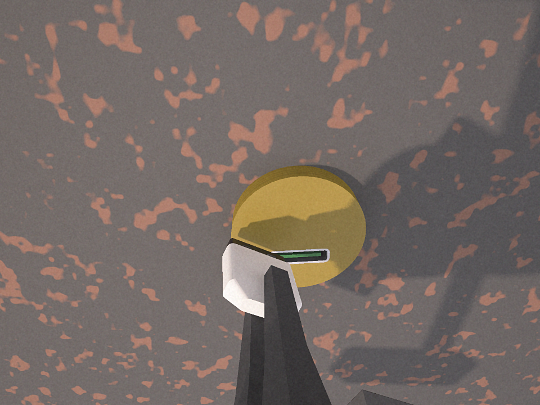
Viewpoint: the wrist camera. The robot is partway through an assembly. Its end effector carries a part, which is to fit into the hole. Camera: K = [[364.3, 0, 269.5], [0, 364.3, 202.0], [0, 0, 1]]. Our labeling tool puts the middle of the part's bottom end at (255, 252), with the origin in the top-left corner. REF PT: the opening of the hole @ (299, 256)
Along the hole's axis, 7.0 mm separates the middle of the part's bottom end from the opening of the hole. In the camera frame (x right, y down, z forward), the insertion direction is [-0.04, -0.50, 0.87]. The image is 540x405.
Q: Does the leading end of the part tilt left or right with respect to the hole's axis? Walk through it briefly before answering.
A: Leading end at (255, 252)
30 mm back along its center line: (263, 297)
If it were straight, that would be at (255, 305)
The difference has a component of 8.1 px right
At about 2.87 px/mm, that's 8.1 / 2.87 = 2.8 mm
Its back end leans asin(2.8 / 30) = 5° that way, so its leading end points left
=> Left
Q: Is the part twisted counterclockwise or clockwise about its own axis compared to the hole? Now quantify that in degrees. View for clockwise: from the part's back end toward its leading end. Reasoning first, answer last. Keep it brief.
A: Across its leading end, its midline runs from (228, 242) to (282, 262)
Matched to the hole, that would run from (225, 255) to (285, 249)
So it's rolled about 30° clockwise
=> Clockwise, 30°
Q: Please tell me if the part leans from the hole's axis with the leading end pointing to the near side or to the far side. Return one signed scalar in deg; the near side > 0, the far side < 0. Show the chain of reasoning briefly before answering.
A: If it were straight, the part would be seen about 38° from end-on
It's seen about 32° from end-on
Its back end leans 38 - 32 = 6° to the near side, so its leading end points to the far side
=> -6
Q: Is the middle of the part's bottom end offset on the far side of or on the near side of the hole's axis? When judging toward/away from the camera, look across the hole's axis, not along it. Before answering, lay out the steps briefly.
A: Leading end at (255, 252), hole at (299, 256)
Gap along the axis ≈ 7.0 mm
Pushed straight in, it lands at (255, 242)
Its miss has a component of 18.1 px to the near side
Scale that way ≈ 1.8 px/mm
Offset = 18.1 / 1.8 = 10.1 mm
=> Near side
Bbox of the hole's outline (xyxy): [270, 250, 327, 263]
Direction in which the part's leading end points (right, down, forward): [-0.12, -0.40, 0.91]
